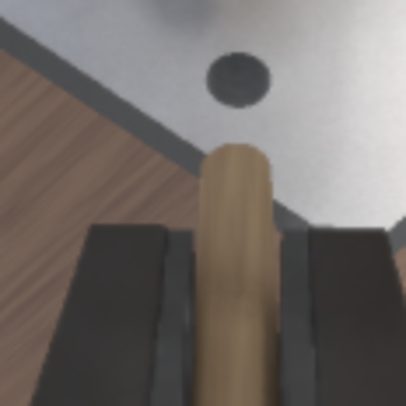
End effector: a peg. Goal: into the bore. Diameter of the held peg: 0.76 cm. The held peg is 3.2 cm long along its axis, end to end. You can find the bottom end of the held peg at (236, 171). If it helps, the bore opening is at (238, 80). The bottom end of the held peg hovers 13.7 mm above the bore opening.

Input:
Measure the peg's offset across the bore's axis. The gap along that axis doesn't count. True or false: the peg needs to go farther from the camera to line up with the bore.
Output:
False
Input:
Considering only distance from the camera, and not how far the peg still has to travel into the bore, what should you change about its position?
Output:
Move it closer to the camera
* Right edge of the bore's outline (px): (271, 81)
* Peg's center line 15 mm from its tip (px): (236, 281)
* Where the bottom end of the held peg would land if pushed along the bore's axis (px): (238, 92)
